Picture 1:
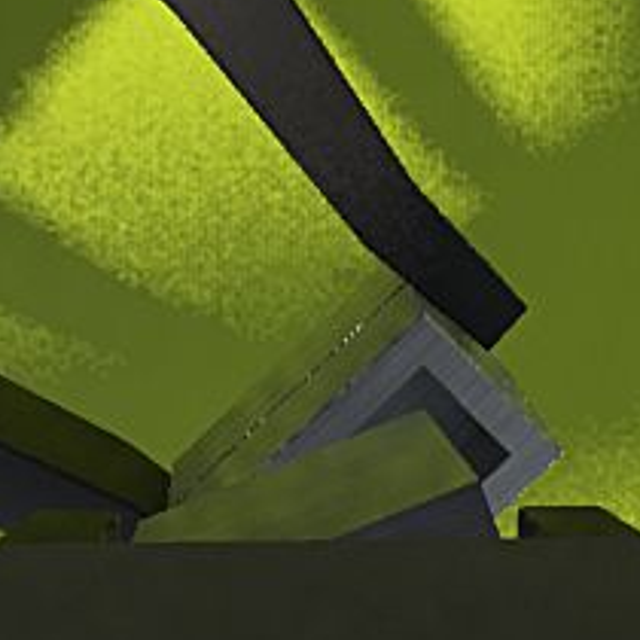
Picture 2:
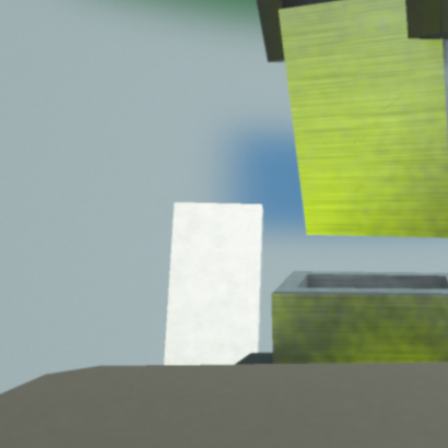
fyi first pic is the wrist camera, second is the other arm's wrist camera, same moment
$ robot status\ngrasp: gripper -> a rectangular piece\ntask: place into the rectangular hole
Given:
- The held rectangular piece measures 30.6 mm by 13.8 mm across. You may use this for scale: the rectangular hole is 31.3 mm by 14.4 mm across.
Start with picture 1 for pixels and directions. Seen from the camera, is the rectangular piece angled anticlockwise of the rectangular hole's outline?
No
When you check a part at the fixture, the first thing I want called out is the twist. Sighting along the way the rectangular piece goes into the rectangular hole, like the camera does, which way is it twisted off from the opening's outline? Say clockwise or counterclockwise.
clockwise
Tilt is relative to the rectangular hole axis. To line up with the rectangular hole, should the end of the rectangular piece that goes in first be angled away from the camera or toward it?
toward
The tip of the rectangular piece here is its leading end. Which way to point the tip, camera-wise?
Toward the camera.
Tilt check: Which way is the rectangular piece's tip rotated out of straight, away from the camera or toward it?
The tip is rotated 8° away from the camera.
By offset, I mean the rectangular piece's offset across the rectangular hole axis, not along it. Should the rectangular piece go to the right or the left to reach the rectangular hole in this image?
The right
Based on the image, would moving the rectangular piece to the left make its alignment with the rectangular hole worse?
Yes
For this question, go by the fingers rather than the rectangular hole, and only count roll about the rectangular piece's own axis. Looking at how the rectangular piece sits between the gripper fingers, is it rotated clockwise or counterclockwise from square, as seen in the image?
Counterclockwise
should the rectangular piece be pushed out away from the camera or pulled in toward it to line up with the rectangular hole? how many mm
pushed out away from the camera, 3.6 mm
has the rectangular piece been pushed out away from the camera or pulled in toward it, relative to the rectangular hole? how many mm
pulled in toward the camera, 3.6 mm
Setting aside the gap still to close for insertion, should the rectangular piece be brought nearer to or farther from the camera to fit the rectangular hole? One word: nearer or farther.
farther
